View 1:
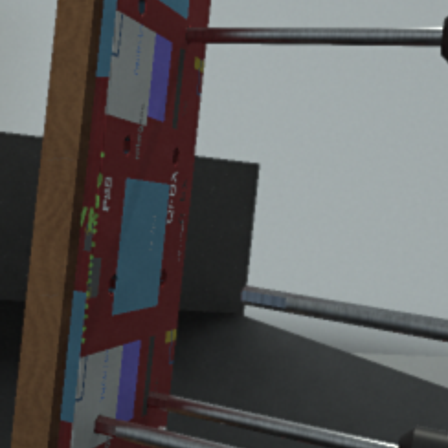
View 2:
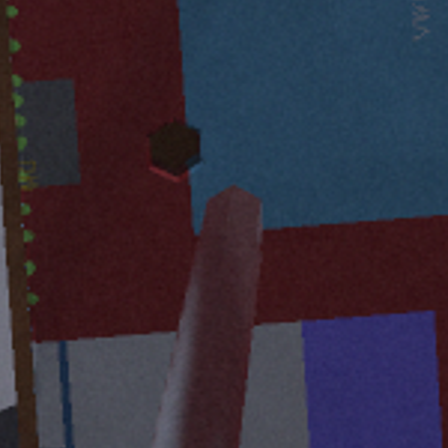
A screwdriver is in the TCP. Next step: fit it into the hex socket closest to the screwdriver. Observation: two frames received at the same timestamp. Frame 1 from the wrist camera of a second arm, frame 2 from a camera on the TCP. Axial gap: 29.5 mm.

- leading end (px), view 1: (244, 294)
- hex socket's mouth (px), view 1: (113, 285)
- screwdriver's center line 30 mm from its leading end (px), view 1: (390, 320)
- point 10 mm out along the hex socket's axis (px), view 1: (154, 291)
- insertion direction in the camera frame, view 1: [-0.89, -0.10, 0.45]
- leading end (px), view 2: (235, 213)
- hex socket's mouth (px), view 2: (175, 150)
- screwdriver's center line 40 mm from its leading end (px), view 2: (199, 423)
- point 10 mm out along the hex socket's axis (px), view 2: (188, 179)
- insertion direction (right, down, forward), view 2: [-0.04, -0.06, 1.00]
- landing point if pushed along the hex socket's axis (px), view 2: (191, 123)
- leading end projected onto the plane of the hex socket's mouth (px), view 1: (116, 275)
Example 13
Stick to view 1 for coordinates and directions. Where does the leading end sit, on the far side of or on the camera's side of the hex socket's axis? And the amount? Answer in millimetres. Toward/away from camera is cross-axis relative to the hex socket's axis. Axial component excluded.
far side, 1 mm
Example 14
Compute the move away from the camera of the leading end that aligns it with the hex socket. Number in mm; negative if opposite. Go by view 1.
-1
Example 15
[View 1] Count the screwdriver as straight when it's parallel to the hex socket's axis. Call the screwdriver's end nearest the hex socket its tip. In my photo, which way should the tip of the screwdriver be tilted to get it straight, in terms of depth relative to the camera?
Toward the camera
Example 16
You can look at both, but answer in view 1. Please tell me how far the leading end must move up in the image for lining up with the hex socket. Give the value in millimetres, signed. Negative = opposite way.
-2
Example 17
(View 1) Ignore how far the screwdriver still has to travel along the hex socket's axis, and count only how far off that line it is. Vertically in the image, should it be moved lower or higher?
Lower
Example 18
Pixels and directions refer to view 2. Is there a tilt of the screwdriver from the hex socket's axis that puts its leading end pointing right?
yes
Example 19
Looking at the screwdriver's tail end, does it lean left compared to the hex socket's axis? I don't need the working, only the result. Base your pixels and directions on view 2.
yes
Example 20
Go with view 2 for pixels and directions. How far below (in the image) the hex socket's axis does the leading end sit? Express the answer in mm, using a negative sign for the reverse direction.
-2
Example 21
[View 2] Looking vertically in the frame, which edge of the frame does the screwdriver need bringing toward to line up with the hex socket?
The bottom edge
